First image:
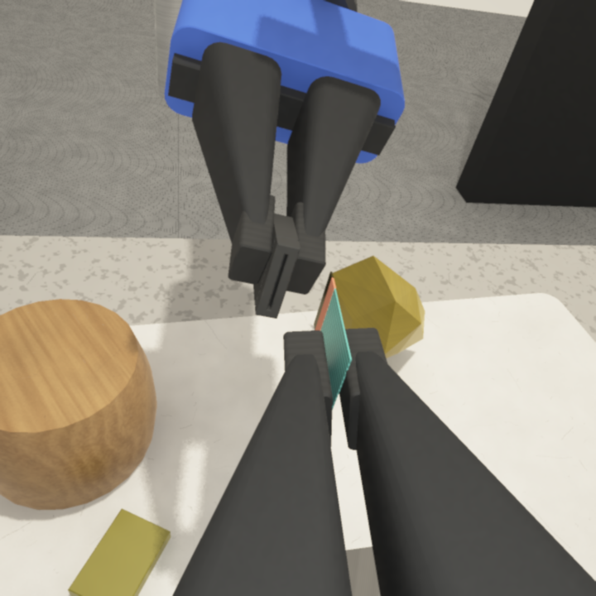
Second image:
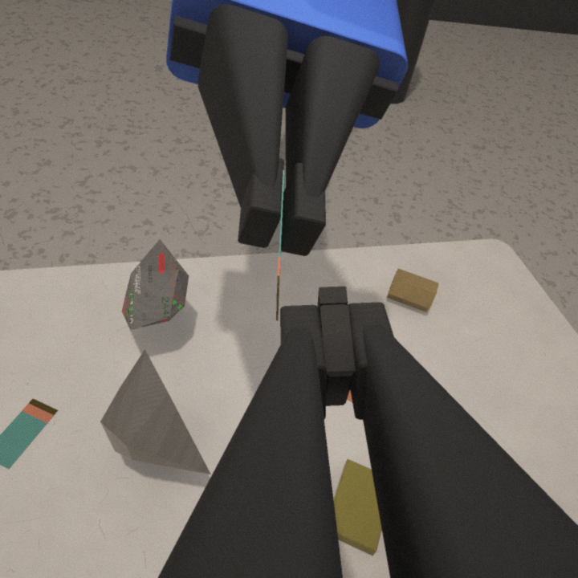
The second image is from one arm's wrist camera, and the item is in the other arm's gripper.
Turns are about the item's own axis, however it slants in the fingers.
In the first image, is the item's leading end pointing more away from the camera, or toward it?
Away
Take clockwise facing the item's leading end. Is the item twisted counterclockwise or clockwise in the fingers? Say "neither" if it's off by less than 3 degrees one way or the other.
Counterclockwise
